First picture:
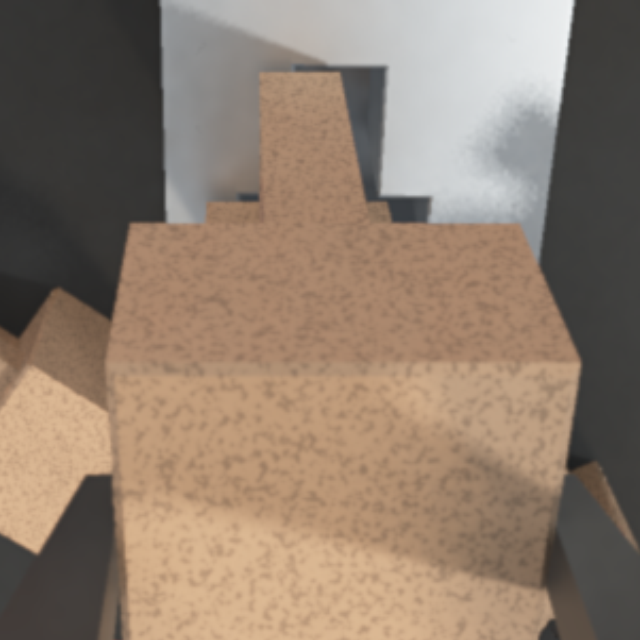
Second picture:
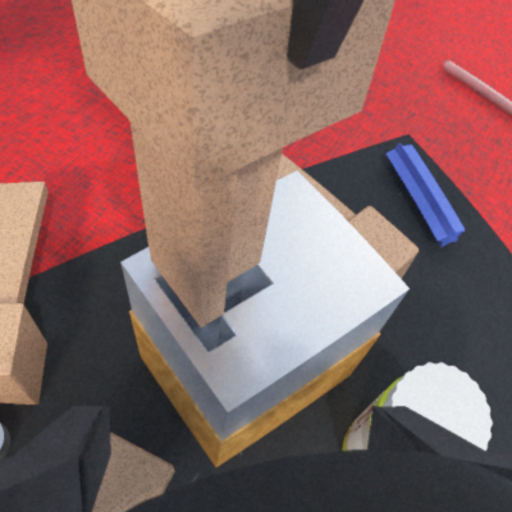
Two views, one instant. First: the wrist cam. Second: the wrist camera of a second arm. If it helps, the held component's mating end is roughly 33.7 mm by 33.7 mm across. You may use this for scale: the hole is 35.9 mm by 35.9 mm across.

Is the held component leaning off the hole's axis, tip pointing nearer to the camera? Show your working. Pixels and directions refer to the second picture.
If it were straight, the held component would be seen about 32° from end-on
It's seen about 30° from end-on
Its tail end leans 32 - 30 = 2° nearer to the camera, so its tip points further from the camera
Final answer: No

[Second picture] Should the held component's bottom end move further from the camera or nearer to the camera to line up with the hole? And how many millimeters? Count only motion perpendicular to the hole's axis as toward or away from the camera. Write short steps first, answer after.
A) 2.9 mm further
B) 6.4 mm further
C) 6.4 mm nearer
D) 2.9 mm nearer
The second picture: tip at [212, 272], hole at [221, 290]
The first picture: tip at [297, 162], hole at [335, 165]
Let g be the gap along the axis, d the offset away from the second picture's camera, and s the offset to the right in the second picture
s ≈ -3.5 mm
In the second picture it looks 6.4 mm out along the axis: 0.5 g + 0.86 d + 0.02 s = 6.4
In the first picture it looks -1.4 mm out along the axis: 0.32 g - 0.68 d - 0.66 s = -1.4
Solving: g = 2.0 mm, d = 6.4 mm
Final answer: C
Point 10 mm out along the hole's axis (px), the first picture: [337, 184]
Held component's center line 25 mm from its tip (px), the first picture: [302, 213]
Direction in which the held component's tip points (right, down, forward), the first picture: [0.00, -0.56, 0.83]
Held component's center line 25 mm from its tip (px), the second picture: [214, 234]
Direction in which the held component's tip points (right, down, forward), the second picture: [0.02, 0.38, 0.92]
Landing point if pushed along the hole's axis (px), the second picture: [212, 274]
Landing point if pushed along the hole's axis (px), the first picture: [297, 159]

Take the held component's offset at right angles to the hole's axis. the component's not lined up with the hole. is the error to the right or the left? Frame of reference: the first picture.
to the left

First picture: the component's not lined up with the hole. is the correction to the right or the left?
to the right
